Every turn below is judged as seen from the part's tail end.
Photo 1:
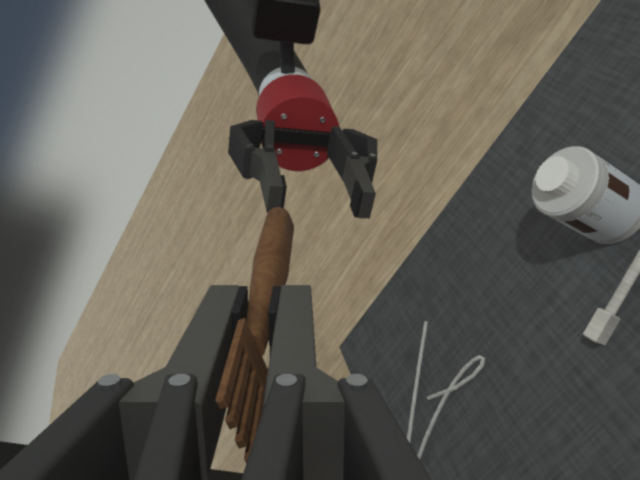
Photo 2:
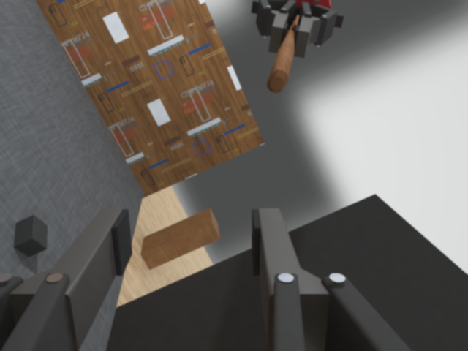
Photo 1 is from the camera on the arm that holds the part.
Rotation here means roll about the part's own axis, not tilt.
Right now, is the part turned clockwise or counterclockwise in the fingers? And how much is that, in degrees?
Counterclockwise, 20 degrees
